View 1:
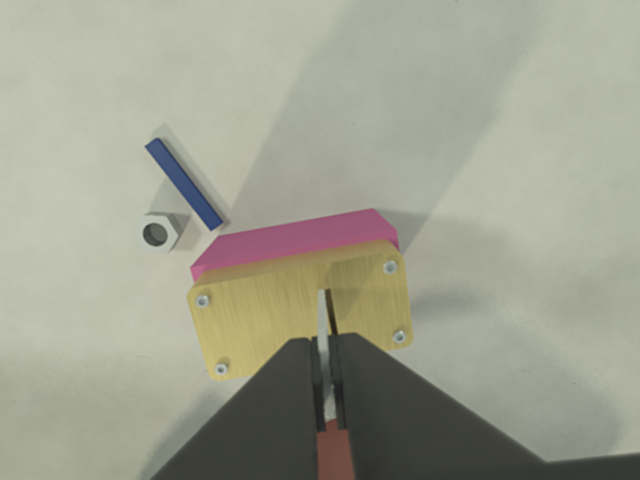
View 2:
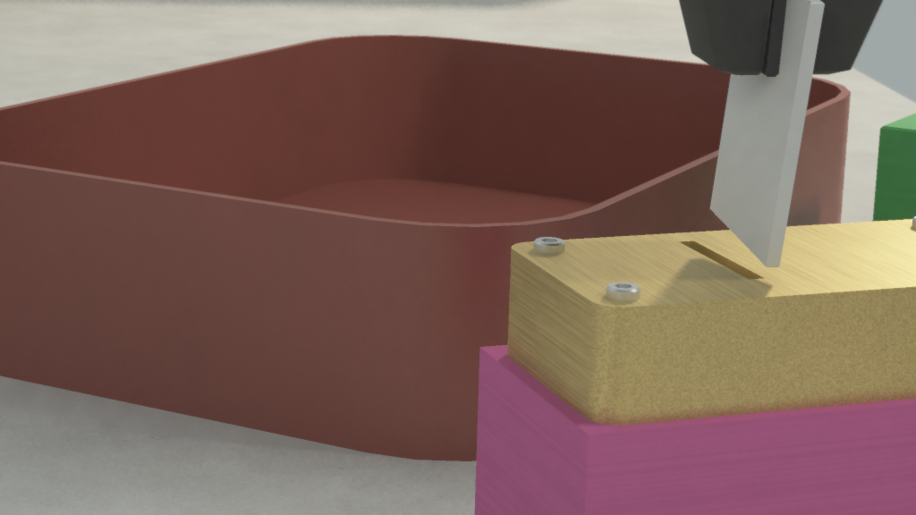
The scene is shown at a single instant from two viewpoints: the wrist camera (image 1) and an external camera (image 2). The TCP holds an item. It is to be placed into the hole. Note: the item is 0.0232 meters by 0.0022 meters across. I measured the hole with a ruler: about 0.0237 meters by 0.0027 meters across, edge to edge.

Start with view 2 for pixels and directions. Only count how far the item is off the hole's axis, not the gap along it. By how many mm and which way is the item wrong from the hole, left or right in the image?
3.3 mm right
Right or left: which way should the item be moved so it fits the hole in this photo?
left
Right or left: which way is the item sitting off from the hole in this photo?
right
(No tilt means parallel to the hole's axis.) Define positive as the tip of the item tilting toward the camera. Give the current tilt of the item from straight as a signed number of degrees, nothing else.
-7
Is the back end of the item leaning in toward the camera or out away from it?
toward
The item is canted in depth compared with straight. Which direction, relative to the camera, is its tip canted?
Away from the camera
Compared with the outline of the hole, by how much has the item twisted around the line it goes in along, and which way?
Clockwise, 5°.
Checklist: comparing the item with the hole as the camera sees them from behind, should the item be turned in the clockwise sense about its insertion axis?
No
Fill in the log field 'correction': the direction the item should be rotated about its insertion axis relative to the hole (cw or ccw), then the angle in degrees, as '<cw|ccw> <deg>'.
ccw 5
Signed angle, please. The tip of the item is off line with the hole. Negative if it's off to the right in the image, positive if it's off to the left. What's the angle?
5°
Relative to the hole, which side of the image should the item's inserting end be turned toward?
Right
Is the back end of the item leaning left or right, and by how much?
Right, 5°
